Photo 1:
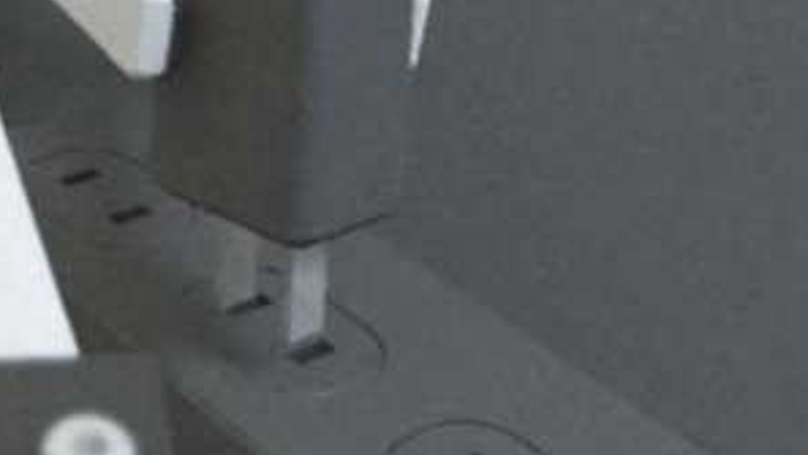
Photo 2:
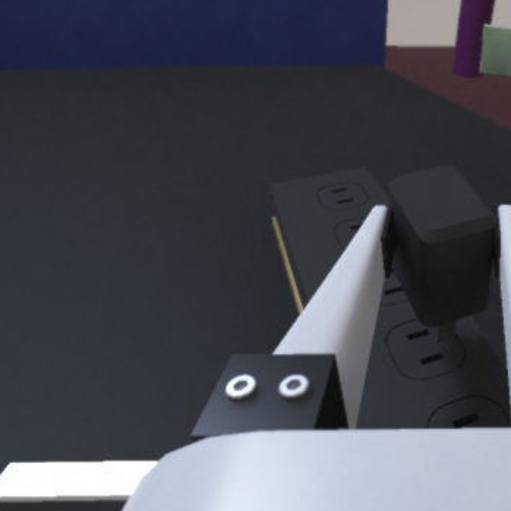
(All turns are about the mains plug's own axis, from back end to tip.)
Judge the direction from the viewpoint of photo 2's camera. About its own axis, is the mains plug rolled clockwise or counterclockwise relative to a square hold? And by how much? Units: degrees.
counterclockwise, 25°
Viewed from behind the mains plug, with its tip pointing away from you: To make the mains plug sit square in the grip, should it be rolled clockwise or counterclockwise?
clockwise
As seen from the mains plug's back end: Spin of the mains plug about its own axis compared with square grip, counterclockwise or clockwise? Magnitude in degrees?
counterclockwise, 25°
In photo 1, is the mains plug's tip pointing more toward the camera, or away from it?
away
